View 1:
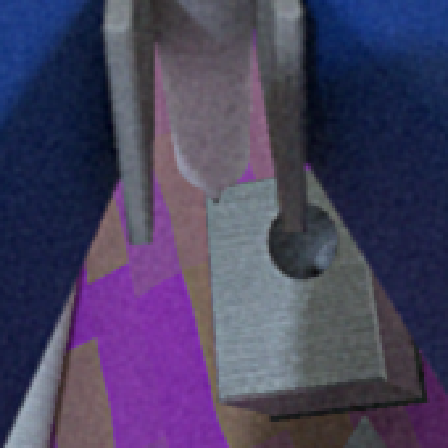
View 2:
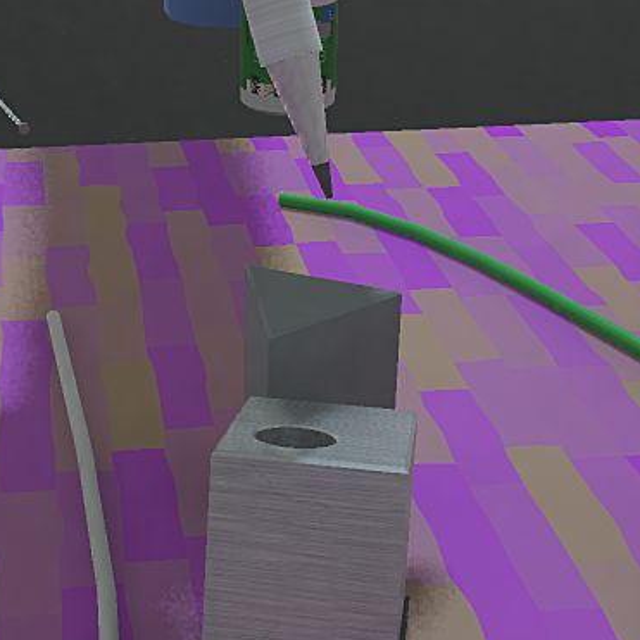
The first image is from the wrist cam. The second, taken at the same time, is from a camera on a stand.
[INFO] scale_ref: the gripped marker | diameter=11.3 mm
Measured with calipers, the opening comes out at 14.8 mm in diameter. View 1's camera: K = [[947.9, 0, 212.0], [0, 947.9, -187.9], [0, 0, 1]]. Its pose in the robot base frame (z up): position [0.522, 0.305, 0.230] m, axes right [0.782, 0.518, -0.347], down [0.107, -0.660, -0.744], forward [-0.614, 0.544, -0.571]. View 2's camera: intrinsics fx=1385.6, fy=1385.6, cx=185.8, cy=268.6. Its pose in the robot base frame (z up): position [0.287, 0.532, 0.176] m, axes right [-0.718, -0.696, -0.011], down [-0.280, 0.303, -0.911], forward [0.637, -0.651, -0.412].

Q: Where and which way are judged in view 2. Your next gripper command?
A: Swing the gripped marker's tail end 19° right and 2° closer to the camera, pivoting on its leading end. Move the gripped marker 4 mm left. Then push it straight in.
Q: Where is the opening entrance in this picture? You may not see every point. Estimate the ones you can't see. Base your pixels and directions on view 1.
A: (301, 239)
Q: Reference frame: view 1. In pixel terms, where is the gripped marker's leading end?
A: (215, 199)
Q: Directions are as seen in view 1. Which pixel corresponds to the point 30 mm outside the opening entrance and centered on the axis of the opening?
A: (257, 205)
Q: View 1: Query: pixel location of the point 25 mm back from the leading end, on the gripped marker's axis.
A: (212, 152)
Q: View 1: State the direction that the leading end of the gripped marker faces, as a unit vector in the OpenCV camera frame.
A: [0.02, 0.60, 0.80]
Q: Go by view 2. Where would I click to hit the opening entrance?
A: (295, 436)
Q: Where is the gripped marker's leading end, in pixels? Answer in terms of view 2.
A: (329, 198)
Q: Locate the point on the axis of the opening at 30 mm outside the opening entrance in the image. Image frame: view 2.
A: (304, 273)
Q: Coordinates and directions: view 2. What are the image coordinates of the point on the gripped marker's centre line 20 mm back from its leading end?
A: (299, 88)
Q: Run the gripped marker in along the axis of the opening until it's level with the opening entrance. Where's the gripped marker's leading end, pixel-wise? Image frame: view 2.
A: (315, 435)
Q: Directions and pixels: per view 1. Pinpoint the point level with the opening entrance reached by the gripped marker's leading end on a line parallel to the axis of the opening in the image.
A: (286, 249)
